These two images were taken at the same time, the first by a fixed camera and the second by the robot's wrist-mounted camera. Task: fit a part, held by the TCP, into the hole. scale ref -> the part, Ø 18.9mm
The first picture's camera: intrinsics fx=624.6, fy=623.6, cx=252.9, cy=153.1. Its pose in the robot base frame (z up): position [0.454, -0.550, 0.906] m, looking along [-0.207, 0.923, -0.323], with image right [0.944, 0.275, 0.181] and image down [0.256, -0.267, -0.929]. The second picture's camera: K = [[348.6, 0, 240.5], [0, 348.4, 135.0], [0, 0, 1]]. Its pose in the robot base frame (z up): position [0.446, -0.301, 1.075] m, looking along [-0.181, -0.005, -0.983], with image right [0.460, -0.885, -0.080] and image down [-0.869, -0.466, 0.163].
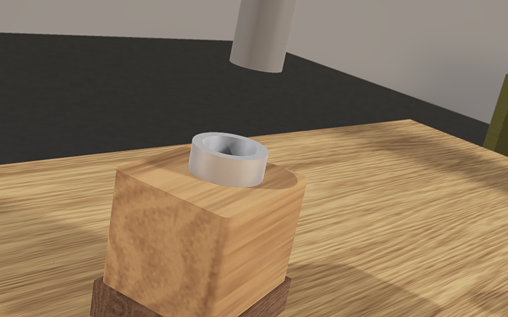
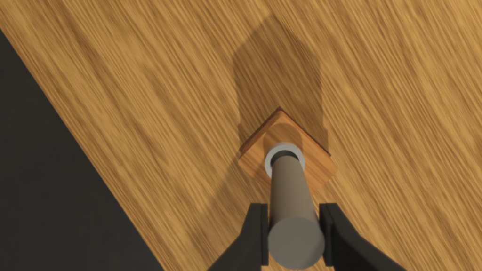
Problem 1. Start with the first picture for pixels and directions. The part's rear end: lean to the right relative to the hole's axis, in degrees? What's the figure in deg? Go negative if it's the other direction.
1

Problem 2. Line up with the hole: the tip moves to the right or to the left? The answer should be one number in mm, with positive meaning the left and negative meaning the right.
3.6

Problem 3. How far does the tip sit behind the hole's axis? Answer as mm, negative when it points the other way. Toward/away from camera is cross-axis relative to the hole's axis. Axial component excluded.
0.9

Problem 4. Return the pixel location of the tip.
[255, 65]

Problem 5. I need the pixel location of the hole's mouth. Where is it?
[230, 145]

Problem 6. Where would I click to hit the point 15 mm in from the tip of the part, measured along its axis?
[264, 23]

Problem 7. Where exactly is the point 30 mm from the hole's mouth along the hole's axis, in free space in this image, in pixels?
[245, 66]

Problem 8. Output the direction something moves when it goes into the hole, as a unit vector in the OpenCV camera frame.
[-0.18, 0.93, 0.32]

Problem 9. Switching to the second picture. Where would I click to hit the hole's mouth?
[284, 164]

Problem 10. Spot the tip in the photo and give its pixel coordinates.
[287, 170]

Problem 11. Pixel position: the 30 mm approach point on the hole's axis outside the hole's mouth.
[286, 176]

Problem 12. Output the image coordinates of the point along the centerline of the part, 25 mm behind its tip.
[288, 181]

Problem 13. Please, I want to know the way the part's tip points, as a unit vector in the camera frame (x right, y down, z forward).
[0.10, -0.14, 0.98]

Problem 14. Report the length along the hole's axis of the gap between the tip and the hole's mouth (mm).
30.7

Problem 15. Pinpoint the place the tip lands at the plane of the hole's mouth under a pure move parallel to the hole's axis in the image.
[284, 159]

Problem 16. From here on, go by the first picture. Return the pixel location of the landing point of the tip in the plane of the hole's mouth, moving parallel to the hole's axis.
[240, 146]

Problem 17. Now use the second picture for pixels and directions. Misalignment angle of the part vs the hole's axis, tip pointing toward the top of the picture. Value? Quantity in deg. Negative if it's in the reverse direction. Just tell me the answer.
-1

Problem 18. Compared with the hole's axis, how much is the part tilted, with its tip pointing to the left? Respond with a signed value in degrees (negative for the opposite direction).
-1
